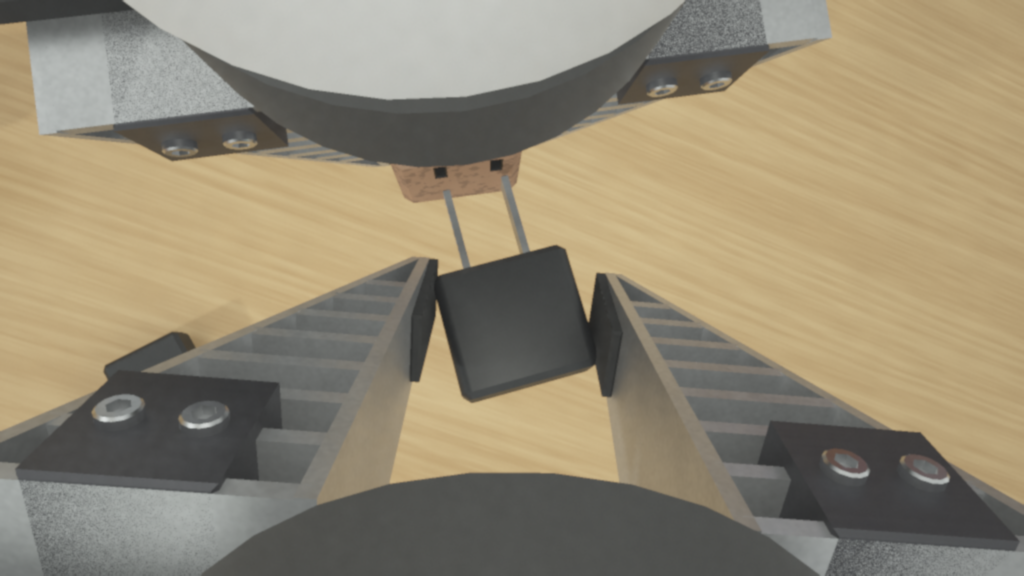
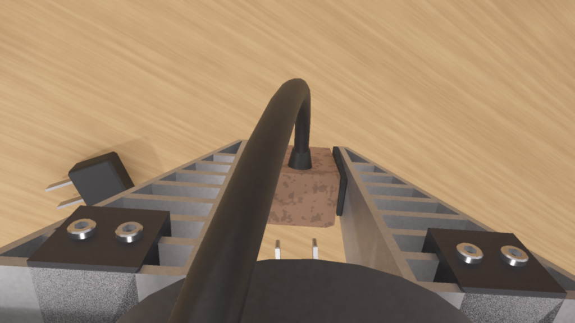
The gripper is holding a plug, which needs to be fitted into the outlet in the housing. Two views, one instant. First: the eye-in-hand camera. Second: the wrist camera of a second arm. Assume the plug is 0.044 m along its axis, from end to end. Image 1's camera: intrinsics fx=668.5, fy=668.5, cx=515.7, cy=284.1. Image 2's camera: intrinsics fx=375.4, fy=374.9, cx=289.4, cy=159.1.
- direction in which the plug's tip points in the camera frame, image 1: [-0.27, -0.94, 0.21]
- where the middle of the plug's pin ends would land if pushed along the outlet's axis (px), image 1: (471, 159)
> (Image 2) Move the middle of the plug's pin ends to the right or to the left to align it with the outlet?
left
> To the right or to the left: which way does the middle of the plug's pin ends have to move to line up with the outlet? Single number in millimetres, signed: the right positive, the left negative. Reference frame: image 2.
-1
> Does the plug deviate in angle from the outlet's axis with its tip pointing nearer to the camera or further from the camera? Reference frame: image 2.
further
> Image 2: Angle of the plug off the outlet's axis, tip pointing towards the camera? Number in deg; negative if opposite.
-4
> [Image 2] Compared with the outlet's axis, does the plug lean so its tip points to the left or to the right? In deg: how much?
7° left
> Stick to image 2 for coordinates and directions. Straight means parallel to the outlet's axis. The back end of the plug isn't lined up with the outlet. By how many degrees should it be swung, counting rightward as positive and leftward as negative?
-7°
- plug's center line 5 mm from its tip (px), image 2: (296, 255)
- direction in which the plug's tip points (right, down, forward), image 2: [-0.04, -0.97, -0.25]
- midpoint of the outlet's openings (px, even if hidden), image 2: (295, 218)
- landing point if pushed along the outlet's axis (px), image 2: (297, 226)
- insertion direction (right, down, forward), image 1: [-0.15, -0.98, 0.15]
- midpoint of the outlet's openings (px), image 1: (468, 169)
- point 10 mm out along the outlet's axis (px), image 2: (292, 243)
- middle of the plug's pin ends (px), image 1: (475, 187)
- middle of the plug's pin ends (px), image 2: (296, 242)
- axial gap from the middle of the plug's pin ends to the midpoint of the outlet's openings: 6 mm
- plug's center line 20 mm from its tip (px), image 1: (499, 273)
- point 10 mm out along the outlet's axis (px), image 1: (474, 211)
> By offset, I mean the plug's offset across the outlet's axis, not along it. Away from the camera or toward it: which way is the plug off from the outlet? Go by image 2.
toward
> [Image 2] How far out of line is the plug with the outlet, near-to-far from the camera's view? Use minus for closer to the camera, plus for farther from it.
-6 mm
